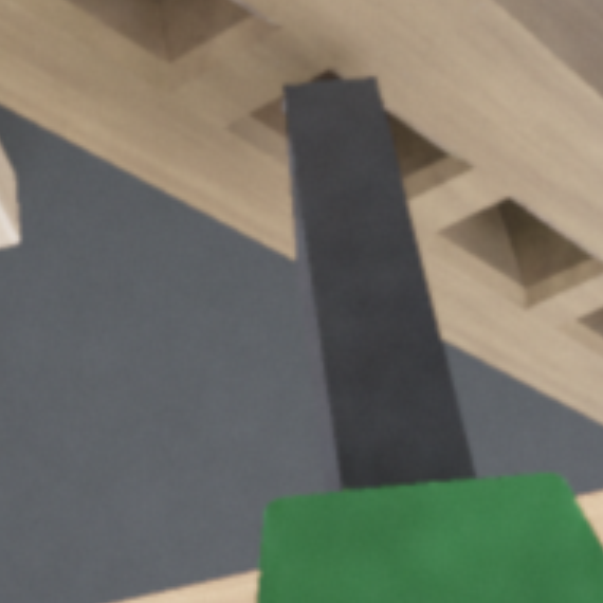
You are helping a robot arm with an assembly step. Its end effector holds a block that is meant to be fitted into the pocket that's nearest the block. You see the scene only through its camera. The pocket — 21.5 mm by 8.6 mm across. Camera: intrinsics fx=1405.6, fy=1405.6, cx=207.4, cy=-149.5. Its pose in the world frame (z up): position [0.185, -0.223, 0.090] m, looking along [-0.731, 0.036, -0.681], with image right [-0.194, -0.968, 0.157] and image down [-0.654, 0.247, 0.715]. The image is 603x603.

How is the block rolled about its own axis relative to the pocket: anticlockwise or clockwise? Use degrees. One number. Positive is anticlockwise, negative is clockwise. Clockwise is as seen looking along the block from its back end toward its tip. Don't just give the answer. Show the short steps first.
Across its tip, its midline runs from (290, 183) to (380, 175)
Matched to the pocket, that would run from (299, 202) to (371, 155)
So it's rolled about 34° clockwise
Final answer: -34

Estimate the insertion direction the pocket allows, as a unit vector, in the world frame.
[0.00, 0.00, -1.00]

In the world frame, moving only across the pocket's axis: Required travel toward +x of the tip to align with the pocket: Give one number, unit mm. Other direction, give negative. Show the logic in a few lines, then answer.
Move to the right ≈ 2.4 mm, along [0.00, -1.00, 0.00]
Move away from the viewer ≈ 2.9 mm, along [-1.00, 0.00, 0.00]
x: 2.4 × 0.0 + 2.9 × -1.0 = -2.9 mm
Final answer: -2.9

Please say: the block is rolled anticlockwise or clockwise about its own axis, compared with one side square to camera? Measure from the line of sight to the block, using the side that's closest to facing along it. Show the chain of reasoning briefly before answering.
Across its tip, its midline runs from (290, 183) to (380, 175)
Square to the camera, that would run from (290, 187) to (380, 171)
So it's rolled about 6° clockwise
Final answer: clockwise

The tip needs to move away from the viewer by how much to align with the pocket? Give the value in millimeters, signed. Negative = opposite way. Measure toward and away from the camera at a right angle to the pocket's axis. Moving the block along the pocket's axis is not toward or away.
+2.9

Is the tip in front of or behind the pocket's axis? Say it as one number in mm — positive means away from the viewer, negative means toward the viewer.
-2.9

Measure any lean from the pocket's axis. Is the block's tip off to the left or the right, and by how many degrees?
The right, 2°

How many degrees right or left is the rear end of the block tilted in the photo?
2° left.

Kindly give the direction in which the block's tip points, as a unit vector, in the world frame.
[-0.36, -0.04, -0.93]

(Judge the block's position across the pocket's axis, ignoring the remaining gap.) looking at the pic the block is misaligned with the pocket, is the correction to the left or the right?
to the right

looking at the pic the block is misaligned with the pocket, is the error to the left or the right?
to the left

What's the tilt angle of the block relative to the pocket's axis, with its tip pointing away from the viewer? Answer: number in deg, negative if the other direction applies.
+21

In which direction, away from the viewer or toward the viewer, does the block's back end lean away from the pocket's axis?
toward
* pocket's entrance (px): (355, 148)
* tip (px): (335, 179)
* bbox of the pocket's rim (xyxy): [246, 80, 455, 207]
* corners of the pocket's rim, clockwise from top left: (246, 126), (329, 80), (455, 168), (378, 207)
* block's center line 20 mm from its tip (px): (368, 360)
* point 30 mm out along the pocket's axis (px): (448, 498)
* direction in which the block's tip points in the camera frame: [-0.04, -0.44, 0.90]
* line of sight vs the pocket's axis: 60°
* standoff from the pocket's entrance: 4.1 mm
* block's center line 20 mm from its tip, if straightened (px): (393, 412)
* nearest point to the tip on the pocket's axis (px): (366, 189)
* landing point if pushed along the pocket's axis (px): (325, 138)
